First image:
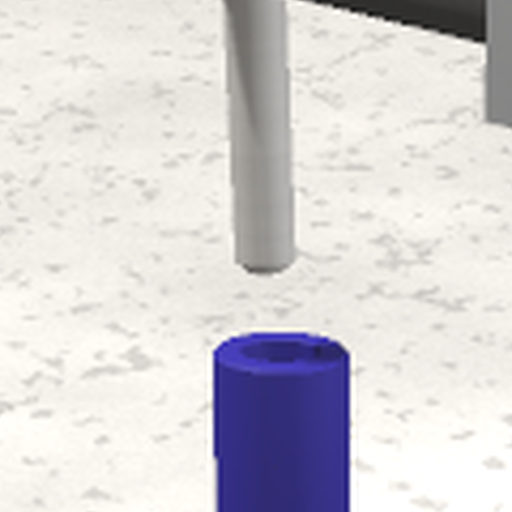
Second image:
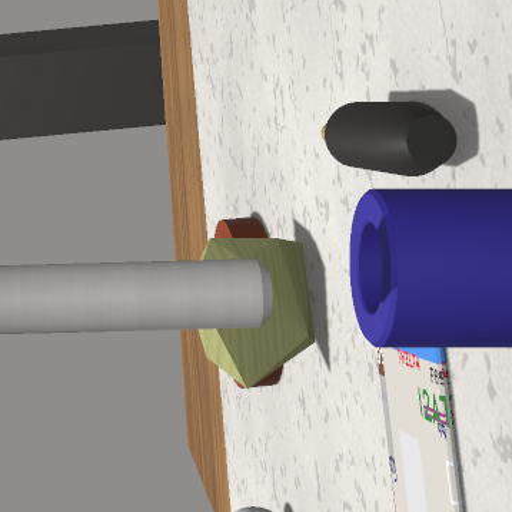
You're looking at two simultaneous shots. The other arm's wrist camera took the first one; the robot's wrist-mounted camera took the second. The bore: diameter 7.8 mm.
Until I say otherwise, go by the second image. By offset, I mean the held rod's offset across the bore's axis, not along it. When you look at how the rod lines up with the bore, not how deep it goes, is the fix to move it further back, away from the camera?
No
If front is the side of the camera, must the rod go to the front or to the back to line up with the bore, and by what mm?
To the front, 0.8 mm.
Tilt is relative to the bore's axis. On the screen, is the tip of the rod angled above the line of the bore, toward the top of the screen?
Yes
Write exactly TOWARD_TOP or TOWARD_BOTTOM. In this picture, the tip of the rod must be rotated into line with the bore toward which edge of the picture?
TOWARD_BOTTOM
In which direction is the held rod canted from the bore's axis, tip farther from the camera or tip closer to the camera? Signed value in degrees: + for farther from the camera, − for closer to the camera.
-1
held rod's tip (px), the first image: [265, 268]
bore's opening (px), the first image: [281, 350]
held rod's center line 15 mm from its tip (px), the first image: [259, 113]
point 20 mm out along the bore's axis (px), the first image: [279, 146]
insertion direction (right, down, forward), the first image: [-0.03, 0.88, 0.47]
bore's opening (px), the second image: [369, 267]
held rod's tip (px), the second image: [268, 292]
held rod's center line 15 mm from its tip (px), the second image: [95, 297]
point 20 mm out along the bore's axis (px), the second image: [138, 267]
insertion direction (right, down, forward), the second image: [1.00, 0.00, 0.00]
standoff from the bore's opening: 8.6 mm
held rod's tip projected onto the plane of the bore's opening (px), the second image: [367, 292]
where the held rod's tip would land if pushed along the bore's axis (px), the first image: [266, 355]
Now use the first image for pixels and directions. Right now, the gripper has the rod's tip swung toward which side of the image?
Right
